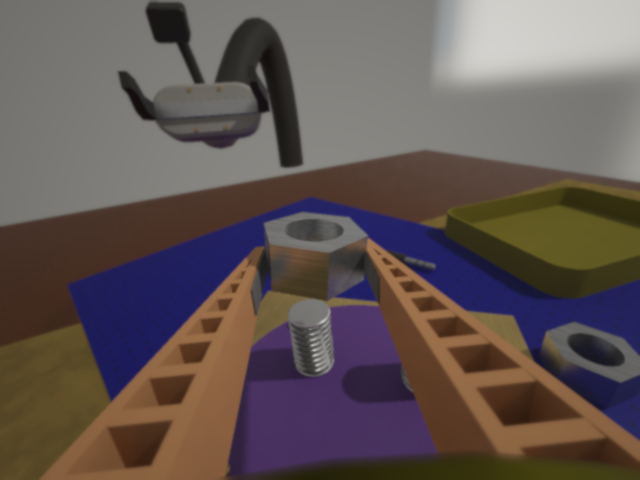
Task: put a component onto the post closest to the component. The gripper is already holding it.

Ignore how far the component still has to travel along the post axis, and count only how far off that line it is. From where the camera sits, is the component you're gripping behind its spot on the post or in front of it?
In front
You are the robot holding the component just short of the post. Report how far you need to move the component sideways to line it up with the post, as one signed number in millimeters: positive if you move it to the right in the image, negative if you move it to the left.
-4 mm
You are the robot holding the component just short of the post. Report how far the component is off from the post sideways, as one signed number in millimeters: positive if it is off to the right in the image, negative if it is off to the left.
+4 mm
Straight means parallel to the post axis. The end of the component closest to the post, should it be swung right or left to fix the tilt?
It should be swung right.
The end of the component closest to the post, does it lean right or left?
It leans left.
